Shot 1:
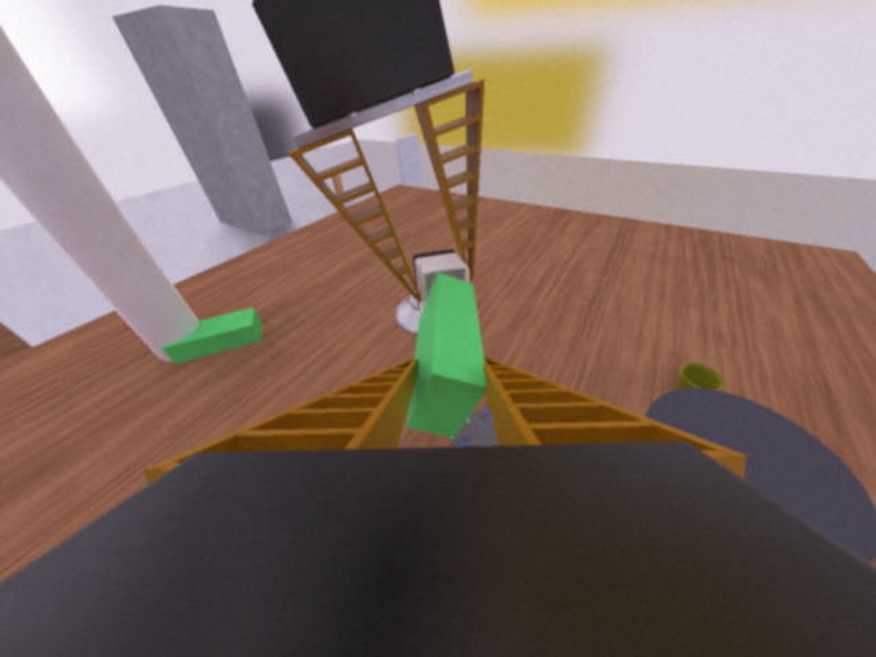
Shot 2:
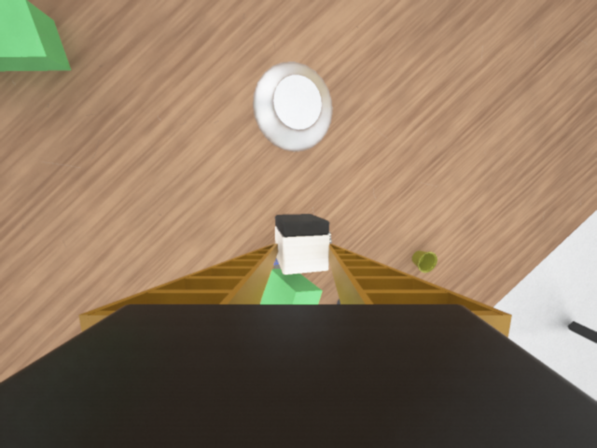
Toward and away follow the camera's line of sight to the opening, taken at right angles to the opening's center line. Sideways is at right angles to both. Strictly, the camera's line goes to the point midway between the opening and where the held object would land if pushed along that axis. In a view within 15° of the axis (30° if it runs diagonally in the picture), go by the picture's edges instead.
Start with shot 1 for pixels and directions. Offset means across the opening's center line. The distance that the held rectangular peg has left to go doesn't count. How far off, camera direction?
7 mm too close to the camera.
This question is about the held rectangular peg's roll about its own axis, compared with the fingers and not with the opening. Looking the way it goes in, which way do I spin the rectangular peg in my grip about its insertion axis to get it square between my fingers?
Counterclockwise
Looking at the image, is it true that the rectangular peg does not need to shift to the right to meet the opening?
No
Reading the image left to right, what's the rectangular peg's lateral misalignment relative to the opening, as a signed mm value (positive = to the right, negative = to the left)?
-2 mm
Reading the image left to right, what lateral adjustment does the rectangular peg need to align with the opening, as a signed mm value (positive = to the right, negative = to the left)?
+2 mm
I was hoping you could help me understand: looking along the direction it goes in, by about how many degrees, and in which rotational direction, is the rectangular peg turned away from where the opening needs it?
22° clockwise
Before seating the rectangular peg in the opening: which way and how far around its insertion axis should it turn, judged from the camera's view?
counterclockwise 22°
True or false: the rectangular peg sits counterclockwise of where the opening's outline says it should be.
False.
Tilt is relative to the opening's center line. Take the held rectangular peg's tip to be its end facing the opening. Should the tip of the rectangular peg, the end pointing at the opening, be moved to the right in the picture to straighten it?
No
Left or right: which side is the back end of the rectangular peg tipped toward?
Left
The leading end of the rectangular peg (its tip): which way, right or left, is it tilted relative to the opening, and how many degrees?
Right, 15°
